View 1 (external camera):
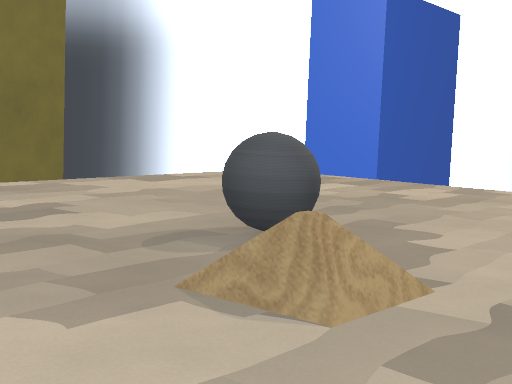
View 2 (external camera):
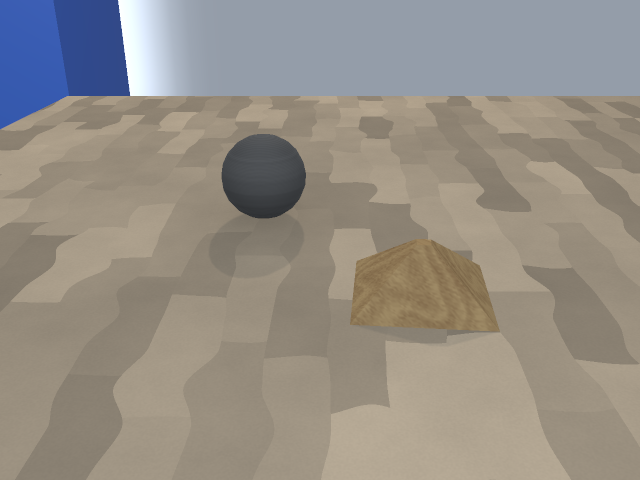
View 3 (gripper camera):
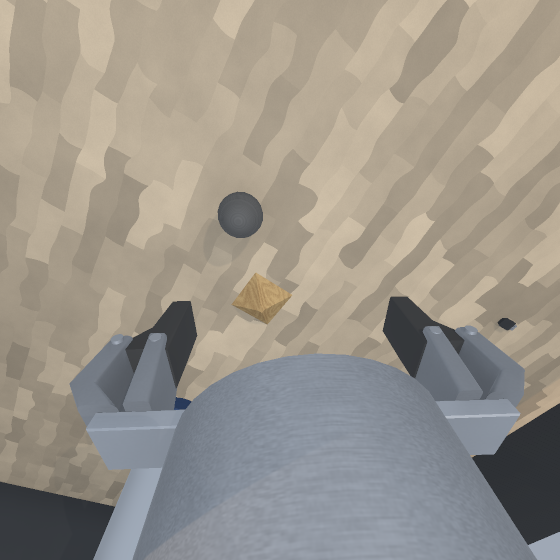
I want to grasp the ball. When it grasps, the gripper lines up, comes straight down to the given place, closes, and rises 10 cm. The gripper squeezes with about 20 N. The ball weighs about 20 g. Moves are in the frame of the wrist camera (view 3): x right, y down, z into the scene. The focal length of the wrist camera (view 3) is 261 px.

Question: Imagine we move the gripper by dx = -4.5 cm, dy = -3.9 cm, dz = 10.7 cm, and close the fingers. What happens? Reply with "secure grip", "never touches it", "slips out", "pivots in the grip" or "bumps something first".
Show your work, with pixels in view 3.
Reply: Open fingertips: (183, 260) and (293, 258)
Their height above the table: 2.4 cm
Way in: clear.
Between the pads: nothing. They close 1.0 cm to the side of it.
Answer: never touches it
